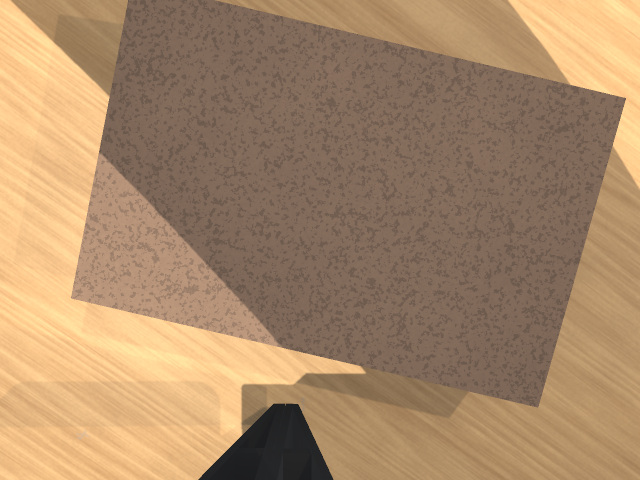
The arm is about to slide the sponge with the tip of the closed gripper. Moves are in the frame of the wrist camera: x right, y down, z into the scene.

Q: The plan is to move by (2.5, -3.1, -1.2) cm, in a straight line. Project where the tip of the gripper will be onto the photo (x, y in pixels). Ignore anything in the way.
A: (392, 306)

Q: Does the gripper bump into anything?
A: Yes
